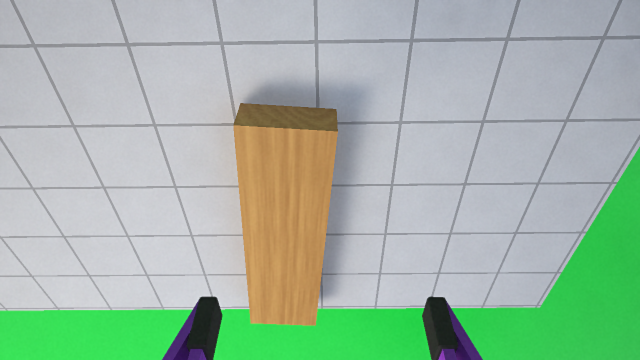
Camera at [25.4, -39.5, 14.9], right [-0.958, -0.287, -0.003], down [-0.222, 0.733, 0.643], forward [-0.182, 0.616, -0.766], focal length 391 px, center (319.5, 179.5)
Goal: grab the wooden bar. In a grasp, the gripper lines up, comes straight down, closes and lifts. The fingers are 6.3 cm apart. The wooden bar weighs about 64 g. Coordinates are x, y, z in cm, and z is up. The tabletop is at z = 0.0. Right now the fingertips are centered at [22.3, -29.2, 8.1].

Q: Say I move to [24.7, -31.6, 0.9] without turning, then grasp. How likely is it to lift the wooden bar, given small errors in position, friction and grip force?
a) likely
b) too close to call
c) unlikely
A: c

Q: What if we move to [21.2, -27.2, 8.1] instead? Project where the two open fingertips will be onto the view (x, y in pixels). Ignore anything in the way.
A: [243, 341] and [426, 341]

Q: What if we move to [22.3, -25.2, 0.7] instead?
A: [238, 219] and [360, 219]

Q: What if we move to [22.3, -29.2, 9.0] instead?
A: [214, 333] and [430, 333]

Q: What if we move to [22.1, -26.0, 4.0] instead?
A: [234, 262] and [376, 262]

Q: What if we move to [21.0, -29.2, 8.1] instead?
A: [260, 312] and [460, 312]

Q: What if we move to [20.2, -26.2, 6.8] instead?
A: [270, 324] and [431, 324]

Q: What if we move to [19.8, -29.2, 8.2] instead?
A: [297, 320] and [495, 321]

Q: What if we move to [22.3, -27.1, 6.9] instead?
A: [219, 307] and [391, 307]
